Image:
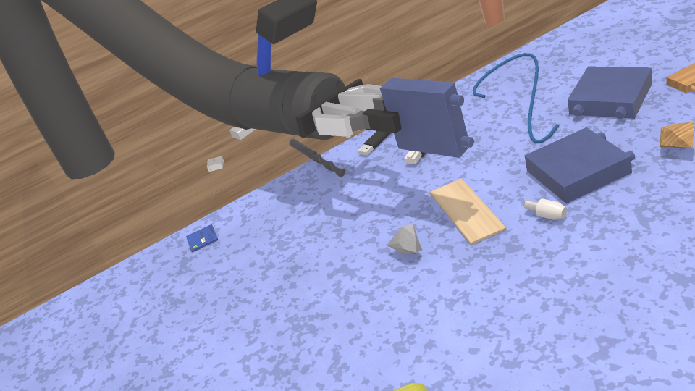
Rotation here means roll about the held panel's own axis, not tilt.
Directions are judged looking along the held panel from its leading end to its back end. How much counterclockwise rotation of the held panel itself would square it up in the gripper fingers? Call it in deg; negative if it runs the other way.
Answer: -8

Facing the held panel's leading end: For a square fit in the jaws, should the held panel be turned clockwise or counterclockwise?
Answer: Clockwise

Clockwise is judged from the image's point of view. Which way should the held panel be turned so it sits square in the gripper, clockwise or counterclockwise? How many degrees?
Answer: Clockwise, 8 degrees

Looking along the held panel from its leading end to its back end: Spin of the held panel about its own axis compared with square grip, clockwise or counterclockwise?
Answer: Counterclockwise

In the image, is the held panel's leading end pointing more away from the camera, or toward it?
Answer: Toward
